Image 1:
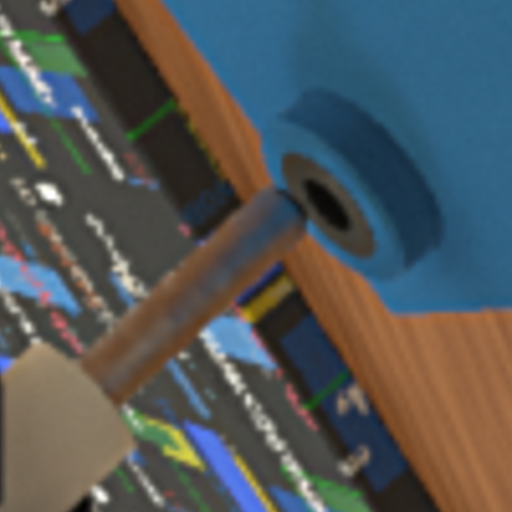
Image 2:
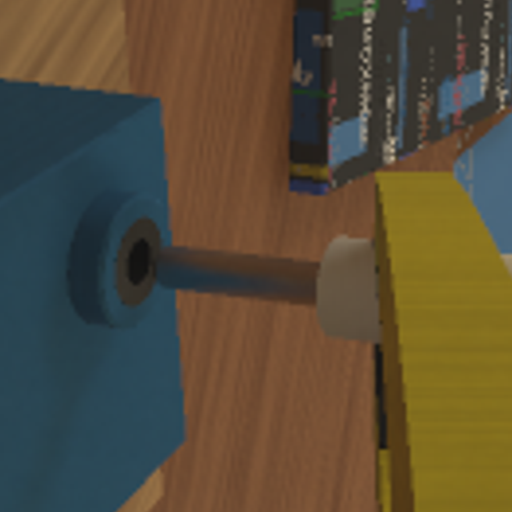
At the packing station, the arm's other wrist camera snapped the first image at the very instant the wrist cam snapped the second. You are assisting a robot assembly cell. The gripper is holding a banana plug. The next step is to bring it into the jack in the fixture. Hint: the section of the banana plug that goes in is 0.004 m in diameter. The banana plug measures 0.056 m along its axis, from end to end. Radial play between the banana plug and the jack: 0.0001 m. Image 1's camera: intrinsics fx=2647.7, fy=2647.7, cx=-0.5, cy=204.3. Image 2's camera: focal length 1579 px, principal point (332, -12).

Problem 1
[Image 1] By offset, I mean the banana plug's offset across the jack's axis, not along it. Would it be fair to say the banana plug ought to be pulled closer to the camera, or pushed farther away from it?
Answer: pulled
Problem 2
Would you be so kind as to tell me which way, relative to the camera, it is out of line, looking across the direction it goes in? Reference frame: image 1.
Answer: Away from the camera
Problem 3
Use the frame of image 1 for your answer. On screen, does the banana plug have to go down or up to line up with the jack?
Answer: Down
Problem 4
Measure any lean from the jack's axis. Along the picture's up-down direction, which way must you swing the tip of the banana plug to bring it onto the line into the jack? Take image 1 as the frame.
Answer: Downward
